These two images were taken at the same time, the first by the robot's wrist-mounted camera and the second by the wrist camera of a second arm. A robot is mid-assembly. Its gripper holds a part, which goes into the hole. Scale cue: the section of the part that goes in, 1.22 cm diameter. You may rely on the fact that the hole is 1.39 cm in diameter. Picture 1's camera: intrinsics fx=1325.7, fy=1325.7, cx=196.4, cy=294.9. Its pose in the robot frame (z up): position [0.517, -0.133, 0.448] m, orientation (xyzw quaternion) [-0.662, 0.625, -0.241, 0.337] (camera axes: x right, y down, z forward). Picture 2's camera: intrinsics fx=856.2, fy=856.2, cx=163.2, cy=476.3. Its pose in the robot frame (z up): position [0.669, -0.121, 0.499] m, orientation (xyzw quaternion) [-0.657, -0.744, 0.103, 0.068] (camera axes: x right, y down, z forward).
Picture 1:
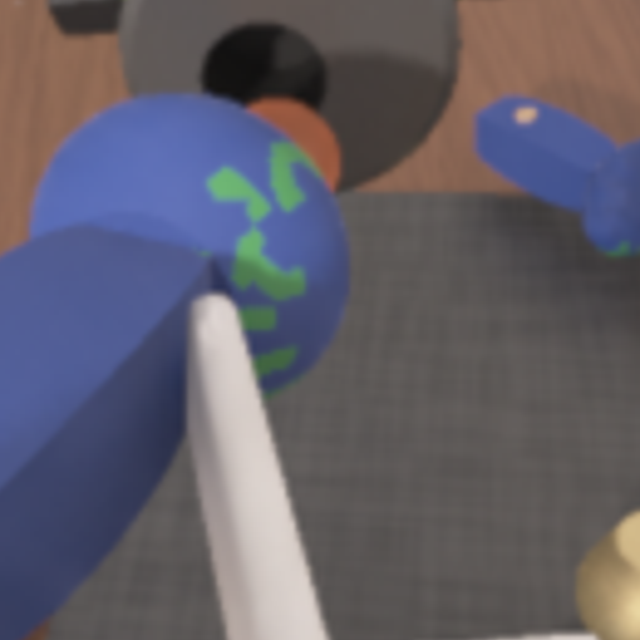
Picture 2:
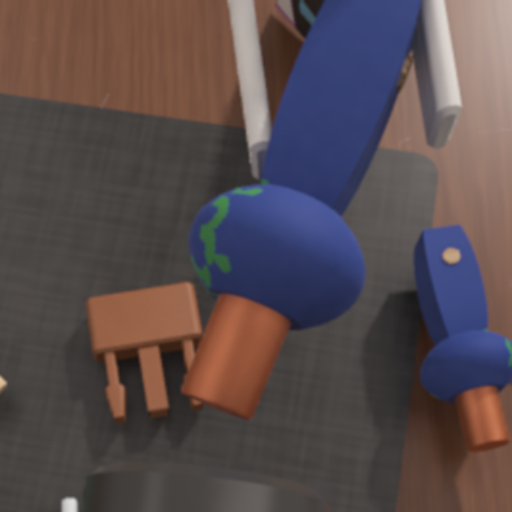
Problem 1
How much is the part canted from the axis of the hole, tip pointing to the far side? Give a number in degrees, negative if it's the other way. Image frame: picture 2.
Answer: 9.9
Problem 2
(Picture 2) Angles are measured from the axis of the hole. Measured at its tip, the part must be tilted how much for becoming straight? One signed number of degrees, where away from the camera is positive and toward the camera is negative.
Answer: -9.9°
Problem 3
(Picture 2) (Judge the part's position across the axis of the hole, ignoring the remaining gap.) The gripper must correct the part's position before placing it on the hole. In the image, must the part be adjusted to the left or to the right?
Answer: To the right
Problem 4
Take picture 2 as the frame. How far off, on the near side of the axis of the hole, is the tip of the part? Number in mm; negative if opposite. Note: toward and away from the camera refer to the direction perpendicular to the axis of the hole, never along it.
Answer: -1.7
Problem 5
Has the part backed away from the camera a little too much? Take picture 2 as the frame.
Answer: Yes
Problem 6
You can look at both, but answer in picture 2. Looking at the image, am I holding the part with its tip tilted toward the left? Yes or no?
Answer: Yes
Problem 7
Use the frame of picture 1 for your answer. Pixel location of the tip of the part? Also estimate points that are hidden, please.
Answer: (284, 155)
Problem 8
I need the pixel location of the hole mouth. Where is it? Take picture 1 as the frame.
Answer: (263, 80)
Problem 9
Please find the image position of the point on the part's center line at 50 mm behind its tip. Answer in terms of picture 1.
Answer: (44, 405)
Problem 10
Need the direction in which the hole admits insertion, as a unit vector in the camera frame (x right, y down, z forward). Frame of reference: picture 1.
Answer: [0.11, -0.60, 0.79]
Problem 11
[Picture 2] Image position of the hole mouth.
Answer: (224, 488)
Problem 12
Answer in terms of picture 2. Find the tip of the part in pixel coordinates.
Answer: (215, 406)
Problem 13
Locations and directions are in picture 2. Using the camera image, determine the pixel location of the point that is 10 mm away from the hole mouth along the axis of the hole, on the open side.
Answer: (232, 425)
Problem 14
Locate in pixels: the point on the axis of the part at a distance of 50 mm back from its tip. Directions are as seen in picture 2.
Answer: (337, 109)
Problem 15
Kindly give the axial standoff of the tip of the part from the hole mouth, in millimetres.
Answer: 13.2 mm
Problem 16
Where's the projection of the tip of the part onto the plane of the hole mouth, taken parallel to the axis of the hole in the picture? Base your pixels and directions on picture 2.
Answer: (205, 488)
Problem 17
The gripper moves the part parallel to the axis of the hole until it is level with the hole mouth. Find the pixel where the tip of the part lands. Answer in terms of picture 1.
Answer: (291, 93)
